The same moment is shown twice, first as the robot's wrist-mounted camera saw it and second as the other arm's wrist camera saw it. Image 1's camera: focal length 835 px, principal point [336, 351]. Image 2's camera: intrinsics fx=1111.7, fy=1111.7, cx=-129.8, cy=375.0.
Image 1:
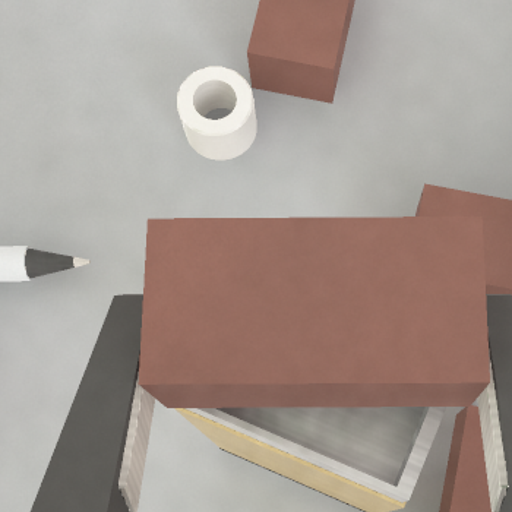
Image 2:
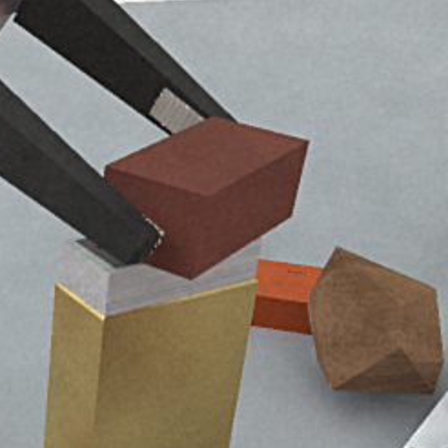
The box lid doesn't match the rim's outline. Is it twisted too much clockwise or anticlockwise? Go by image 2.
anticlockwise
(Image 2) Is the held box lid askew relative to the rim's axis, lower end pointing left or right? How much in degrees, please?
left, 2.3°
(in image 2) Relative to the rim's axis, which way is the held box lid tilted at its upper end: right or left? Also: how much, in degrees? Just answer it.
right, 2.3°
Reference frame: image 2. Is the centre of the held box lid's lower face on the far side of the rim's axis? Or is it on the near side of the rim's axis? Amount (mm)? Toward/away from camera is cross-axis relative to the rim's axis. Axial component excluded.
near side, 5.5 mm
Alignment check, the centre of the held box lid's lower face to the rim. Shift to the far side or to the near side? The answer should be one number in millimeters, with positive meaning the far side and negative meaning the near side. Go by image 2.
5.5
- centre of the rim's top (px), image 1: [310, 393]
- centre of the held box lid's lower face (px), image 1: [318, 333]
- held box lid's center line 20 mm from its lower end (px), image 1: [314, 299]
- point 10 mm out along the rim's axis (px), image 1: [310, 383]
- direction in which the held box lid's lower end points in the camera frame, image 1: [0.01, 0.24, 0.97]
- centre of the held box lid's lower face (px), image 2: [195, 232]
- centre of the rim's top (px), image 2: [161, 238]
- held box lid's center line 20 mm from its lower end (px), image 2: [210, 154]
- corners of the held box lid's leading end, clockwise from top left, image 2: [93, 247], [199, 190], [291, 217], [191, 281]
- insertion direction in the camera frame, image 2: [0.02, 0.85, 0.52]
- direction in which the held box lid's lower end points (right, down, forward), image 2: [-0.02, 0.86, 0.52]
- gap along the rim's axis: 5.1 mm
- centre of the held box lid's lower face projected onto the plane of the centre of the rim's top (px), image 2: [193, 251]
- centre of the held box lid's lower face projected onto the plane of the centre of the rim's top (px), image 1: [318, 340]
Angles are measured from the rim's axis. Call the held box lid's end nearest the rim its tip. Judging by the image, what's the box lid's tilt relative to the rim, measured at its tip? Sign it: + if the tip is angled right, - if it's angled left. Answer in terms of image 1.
1.9°
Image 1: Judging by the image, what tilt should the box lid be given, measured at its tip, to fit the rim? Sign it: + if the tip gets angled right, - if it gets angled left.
-1.9°
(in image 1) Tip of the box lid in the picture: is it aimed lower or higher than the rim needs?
lower
